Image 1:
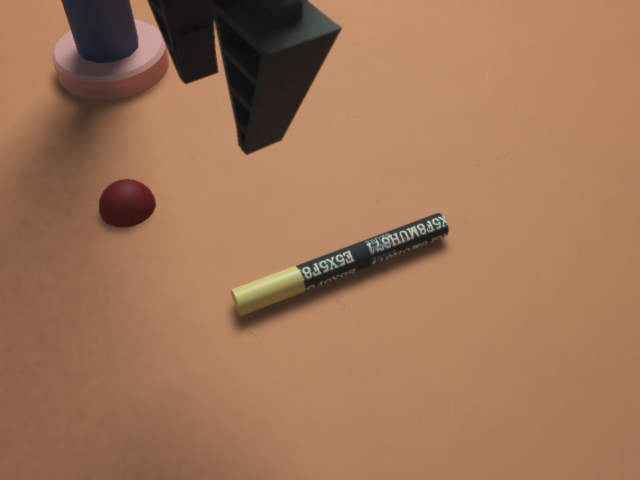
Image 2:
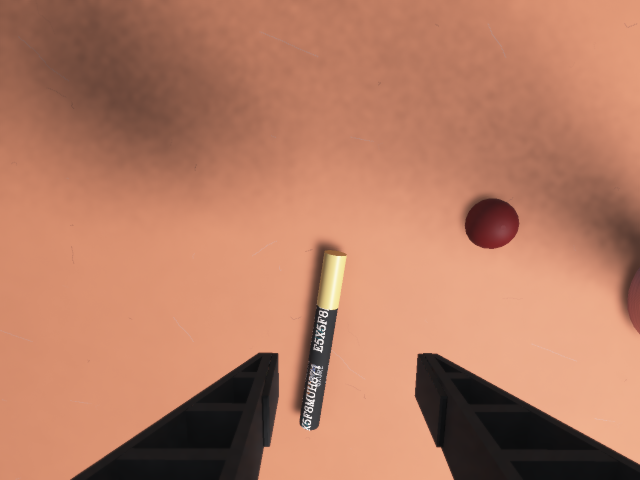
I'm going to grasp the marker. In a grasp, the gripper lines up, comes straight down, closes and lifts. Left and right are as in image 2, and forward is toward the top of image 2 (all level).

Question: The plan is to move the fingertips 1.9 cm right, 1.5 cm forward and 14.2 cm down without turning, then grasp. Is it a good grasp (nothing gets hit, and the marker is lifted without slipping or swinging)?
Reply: No.
